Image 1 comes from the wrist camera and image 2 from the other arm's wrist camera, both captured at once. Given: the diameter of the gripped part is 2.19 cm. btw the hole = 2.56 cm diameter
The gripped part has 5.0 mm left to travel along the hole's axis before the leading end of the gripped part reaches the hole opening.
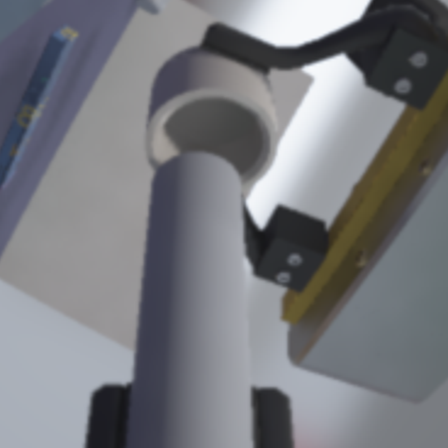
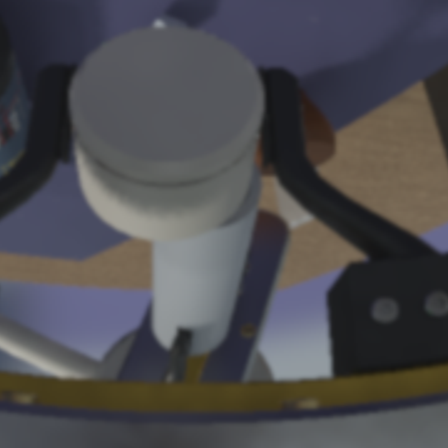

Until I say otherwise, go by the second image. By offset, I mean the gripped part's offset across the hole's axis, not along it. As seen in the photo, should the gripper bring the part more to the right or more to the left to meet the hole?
It should bring it more to the left.
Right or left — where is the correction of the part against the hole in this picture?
Left
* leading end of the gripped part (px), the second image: (208, 177)
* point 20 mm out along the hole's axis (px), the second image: (164, 216)
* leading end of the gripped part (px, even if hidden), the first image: (196, 183)
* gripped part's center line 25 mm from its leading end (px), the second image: (201, 234)
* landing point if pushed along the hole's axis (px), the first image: (196, 170)
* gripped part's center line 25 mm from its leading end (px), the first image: (194, 255)
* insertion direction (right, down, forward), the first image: [0.02, -0.66, 0.75]
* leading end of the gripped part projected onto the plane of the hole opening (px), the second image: (209, 163)
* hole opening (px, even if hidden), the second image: (165, 166)
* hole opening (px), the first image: (211, 146)
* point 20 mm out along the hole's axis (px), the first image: (211, 199)
